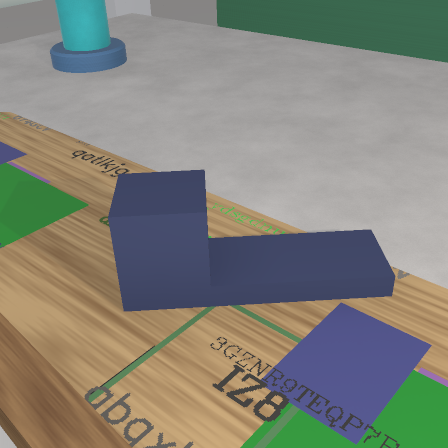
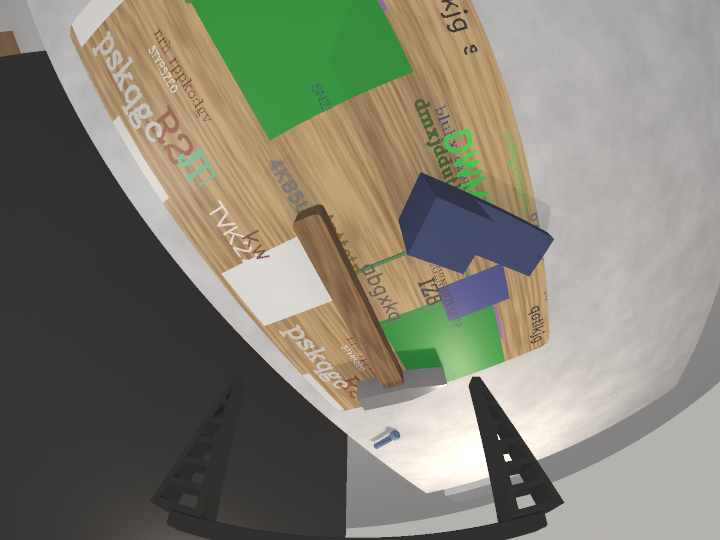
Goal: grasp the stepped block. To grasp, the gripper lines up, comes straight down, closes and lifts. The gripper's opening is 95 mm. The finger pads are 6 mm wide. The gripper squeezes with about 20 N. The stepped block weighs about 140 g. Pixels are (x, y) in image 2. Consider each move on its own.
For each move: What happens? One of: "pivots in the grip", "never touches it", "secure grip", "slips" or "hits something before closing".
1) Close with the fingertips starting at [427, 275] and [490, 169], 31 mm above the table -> secure grip
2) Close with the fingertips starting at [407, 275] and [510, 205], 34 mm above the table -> slips
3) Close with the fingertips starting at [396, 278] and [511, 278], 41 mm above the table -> never touches it
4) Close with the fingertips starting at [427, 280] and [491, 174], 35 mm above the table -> secure grip
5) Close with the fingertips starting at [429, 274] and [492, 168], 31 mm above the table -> secure grip
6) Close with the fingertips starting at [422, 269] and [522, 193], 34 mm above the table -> slips
